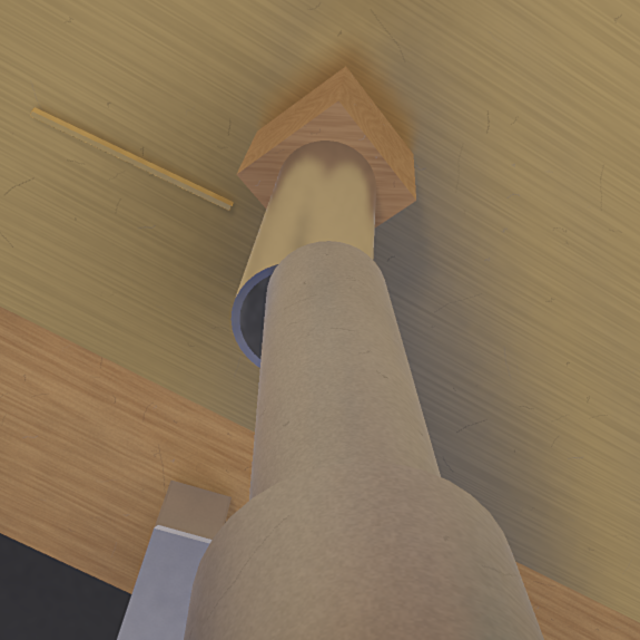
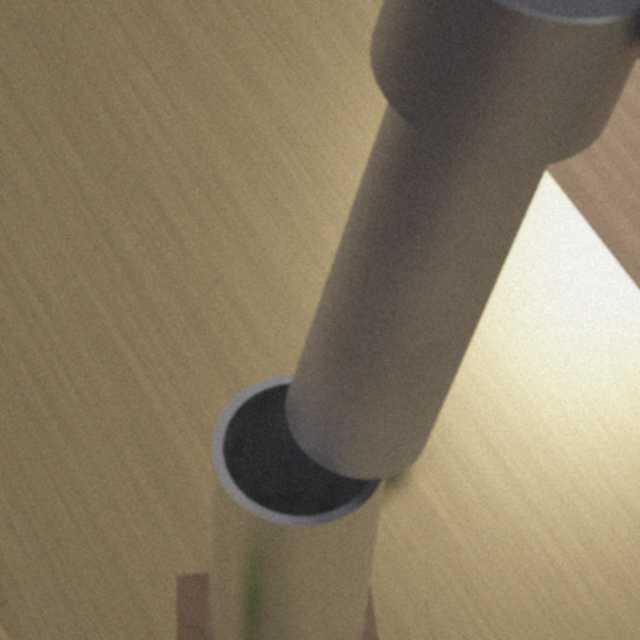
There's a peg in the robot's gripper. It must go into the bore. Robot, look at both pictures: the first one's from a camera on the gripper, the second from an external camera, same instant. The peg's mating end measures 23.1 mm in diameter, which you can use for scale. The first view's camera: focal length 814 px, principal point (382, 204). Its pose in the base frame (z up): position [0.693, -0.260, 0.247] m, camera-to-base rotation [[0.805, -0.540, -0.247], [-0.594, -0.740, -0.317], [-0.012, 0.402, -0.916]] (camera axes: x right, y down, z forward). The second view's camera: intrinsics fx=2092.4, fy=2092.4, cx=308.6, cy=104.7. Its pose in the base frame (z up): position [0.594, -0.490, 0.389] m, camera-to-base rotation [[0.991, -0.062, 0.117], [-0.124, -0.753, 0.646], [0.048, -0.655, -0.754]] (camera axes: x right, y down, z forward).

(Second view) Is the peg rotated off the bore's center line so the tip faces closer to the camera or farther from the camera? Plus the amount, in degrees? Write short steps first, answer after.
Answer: If it were straight, the peg would be seen about 33° from end-on
It's seen about 38° from end-on
Its rear end leans 38 - 33 = 5° farther from the camera, so its tip points closer to the camera
Answer: closer, 5°
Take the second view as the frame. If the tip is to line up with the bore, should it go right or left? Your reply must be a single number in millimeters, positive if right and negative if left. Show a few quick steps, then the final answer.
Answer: Tip at (357, 416), bore at (300, 448)
Gap along the axis ≈ 3.3 mm
Pushed straight in, it lands at (356, 427)
Its miss has a component of 53.6 px right
Scale that way ≈ 6.38 px/mm
Offset = 53.6 / 6.38 = 8.4 mm
Answer: -8.4
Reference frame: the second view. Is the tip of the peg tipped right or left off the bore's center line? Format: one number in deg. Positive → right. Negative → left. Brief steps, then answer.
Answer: Tip at (357, 416)
50 mm back along its center line: (437, 210)
If it were straight, that would be at (381, 220)
The difference has a component of 55.9 px right
At about 7.21 px/mm, that's 55.9 / 7.21 = 7.8 mm
Its rear end leans asin(7.8 / 50) = 9° that way, so its tip points left
Answer: -9
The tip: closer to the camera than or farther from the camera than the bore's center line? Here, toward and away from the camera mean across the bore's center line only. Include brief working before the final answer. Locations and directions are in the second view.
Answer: The second view: tip at (357, 416), bore at (300, 448)
The first view: tip at (327, 298), bore at (300, 323)
Let g be the gap along the axis, d the offset away from the second view's camera, and s the offset to the right in the second view
s ≈ 8.4 mm
In the second view it looks 5.6 mm out along the axis: 0.53 g + 0.85 d - 0.02 s = 5.6
In the first view it looks -5.6 mm out along the axis: 0.54 g - 0.69 d - 0.49 s = -5.6
Solving: g = 3.3 mm, d = 4.7 mm
Answer: farther
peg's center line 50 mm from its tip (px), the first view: (341, 446)
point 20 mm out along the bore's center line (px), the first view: (288, 384)
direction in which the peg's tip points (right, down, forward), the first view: [-0.10, -0.28, 0.95]
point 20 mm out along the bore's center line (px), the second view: (306, 376)
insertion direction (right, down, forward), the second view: [-0.05, 0.66, 0.75]
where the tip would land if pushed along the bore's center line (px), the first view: (328, 289)
